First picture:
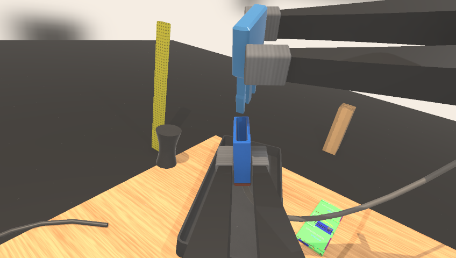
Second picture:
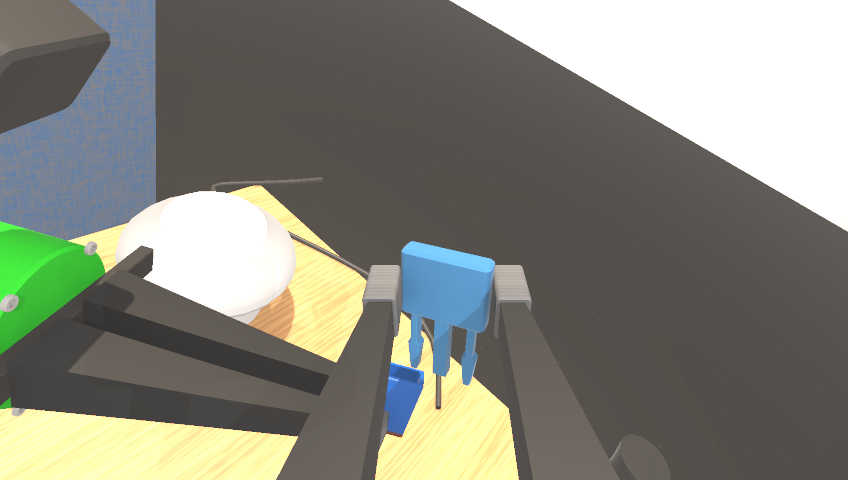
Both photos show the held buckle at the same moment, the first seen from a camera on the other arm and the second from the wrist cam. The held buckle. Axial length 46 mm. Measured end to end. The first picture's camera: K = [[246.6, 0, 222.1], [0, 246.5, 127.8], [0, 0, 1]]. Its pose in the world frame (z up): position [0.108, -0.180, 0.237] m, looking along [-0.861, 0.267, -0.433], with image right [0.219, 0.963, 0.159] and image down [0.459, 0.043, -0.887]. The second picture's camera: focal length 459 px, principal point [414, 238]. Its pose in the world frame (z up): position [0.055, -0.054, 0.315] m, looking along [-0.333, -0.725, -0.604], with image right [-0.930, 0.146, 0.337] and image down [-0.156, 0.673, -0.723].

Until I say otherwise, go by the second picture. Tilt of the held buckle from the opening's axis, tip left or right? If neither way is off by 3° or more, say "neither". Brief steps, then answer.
Tip at [441, 372]
30 mm back along its center line: [445, 298]
If it were straight, that would be at [473, 300]
The difference has a component of 26.9 px left
At about 3.35 px/mm, that's 26.9 / 3.35 = 8.0 mm
Its rear end leans asin(8.0 / 30) = 15° that way, so its tip points right
Final answer: Right
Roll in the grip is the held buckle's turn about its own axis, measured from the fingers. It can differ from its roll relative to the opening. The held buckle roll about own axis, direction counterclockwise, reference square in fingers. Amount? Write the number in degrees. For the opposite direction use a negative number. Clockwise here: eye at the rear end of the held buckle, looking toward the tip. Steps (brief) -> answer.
Across its tip, its midline runs from [412, 362] to [470, 381]
Square in the fingers, that would run from [410, 370] to [472, 373]
So it's rolled about 20° clockwise
Final answer: -20
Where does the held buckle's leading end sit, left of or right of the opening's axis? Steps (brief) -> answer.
Tip at [441, 372], opening at [386, 368]
Gap along the axis ≈ 7.2 mm
Pushed straight in, it lands at [434, 387]
Its miss has a component of 51.1 px right
Scale that way ≈ 2.96 px/mm
Offset = 51.1 / 2.96 = 17.3 mm
Final answer: Right
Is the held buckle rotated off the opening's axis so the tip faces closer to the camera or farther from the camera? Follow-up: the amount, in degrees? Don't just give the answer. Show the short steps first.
If it were straight, the held buckle would be seen about 50° from end-on
It's seen about 45° from end-on
Its rear end leans 50 - 45 = 5° closer to the camera, so its tip points farther from the camera
Final answer: 5° farther
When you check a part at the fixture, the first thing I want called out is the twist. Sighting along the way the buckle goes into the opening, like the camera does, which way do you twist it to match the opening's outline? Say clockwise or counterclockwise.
counterclockwise
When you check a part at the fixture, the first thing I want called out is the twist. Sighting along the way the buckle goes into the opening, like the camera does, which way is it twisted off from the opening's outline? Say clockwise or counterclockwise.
clockwise
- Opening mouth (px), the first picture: [241, 128]
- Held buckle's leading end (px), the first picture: [246, 101]
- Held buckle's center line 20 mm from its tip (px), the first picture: [248, 69]
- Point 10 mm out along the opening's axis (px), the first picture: [241, 109]
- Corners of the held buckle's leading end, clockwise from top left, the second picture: [415, 358], [472, 377], [468, 386], [410, 366]
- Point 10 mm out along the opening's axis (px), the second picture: [394, 346]
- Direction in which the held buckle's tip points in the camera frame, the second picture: [-0.01, 0.88, 0.48]
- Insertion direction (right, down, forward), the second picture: [-0.30, 0.85, 0.43]
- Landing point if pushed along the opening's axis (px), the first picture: [246, 113]
